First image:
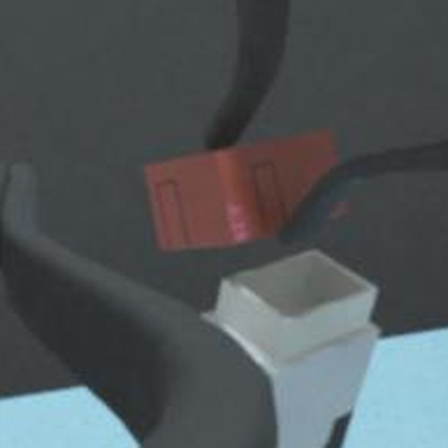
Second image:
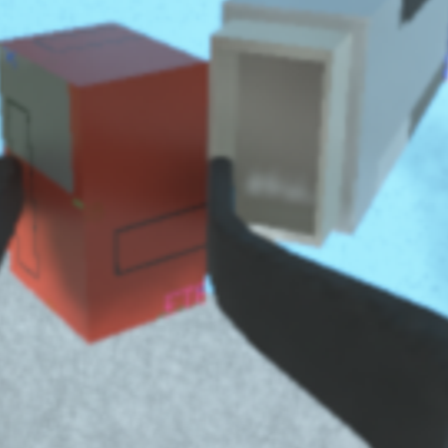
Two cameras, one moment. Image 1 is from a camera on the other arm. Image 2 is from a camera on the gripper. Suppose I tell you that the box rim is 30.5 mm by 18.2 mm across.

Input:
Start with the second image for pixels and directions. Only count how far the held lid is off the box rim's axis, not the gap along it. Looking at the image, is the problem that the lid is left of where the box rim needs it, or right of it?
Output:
It's left of it.
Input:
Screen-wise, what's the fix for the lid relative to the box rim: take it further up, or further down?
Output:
Take it further up on the screen.
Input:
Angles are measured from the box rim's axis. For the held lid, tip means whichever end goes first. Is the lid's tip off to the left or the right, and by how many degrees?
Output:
The right, 32°
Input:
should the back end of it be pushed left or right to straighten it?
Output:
right
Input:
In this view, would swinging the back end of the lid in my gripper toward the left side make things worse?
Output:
Yes
